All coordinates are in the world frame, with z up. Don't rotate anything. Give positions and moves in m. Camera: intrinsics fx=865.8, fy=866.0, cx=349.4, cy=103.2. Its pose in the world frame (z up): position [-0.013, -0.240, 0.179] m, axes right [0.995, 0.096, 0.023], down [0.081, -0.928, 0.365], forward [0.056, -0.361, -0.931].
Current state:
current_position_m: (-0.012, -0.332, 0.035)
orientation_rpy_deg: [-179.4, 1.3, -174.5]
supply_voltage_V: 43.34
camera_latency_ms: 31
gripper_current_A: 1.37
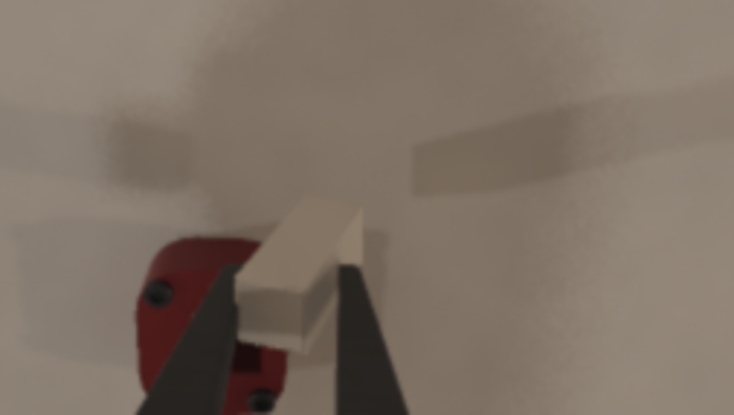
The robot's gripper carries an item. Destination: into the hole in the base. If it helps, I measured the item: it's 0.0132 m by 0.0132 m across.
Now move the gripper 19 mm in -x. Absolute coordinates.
(-0.031, -0.332, 0.035)
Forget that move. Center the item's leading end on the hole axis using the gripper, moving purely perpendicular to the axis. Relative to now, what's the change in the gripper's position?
(-0.020, -0.035, 0.000)
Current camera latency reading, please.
31 ms
